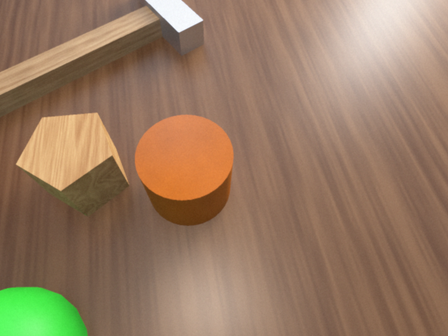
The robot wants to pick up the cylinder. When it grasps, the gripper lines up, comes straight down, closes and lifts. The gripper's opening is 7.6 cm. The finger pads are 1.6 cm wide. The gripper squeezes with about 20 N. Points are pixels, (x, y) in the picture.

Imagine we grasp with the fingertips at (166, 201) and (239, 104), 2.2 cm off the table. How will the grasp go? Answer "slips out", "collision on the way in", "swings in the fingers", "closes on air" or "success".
collision on the way in
